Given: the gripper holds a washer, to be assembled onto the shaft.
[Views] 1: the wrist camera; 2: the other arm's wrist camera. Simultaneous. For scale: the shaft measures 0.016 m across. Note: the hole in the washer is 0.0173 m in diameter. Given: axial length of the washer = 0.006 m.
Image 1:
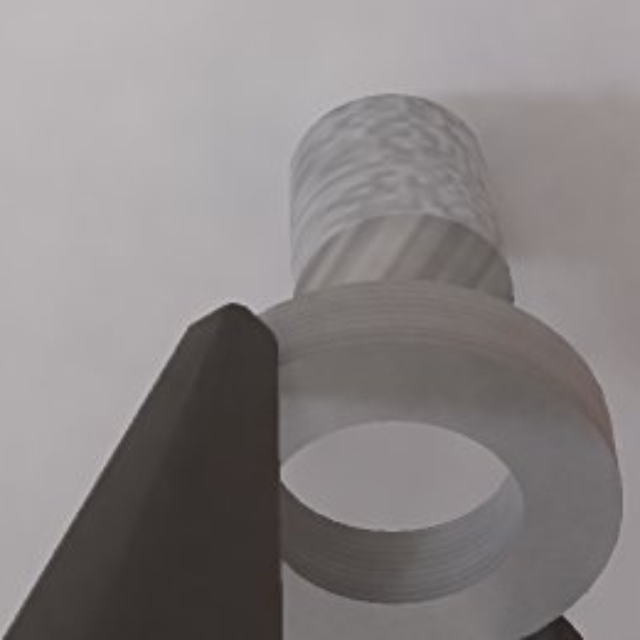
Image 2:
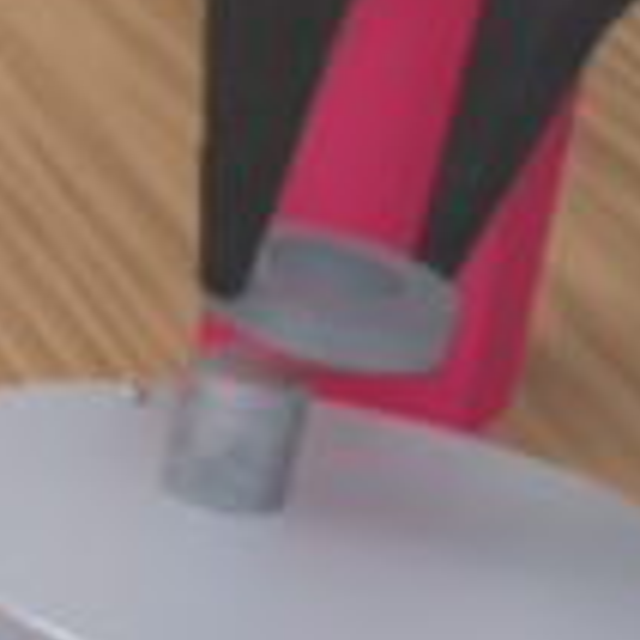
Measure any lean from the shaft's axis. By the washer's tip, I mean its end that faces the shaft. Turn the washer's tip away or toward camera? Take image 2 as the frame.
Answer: toward

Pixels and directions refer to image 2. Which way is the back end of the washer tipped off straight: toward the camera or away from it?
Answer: The back end is tipped toward the camera.

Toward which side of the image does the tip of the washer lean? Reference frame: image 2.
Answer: Left

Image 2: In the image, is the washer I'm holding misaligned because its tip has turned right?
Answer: No

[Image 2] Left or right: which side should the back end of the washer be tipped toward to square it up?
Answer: Left

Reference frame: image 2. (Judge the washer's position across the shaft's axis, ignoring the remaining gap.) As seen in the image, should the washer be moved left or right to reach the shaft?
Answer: Left

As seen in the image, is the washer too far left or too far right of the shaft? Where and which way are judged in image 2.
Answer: Too far right
